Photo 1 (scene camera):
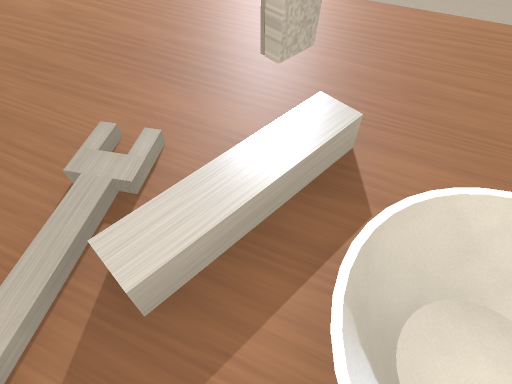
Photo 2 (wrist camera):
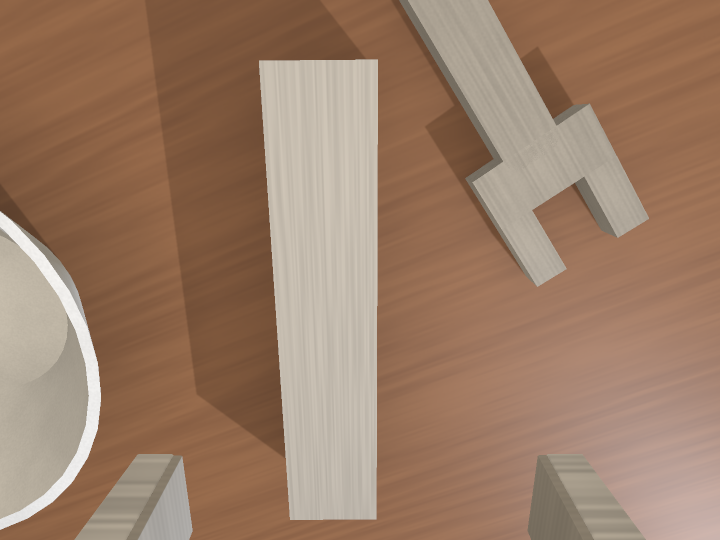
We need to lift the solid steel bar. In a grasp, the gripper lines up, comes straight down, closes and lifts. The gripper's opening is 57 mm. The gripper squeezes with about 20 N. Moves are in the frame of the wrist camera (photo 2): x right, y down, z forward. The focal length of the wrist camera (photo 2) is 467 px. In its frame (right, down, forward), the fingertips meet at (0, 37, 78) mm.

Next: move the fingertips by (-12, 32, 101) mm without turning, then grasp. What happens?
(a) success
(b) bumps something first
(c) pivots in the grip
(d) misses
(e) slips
c

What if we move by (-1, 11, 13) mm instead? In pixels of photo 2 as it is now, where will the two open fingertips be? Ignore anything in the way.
(207, 516) and (500, 516)

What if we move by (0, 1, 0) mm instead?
(188, 501) and (531, 501)

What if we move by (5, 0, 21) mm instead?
(248, 445) and (519, 445)
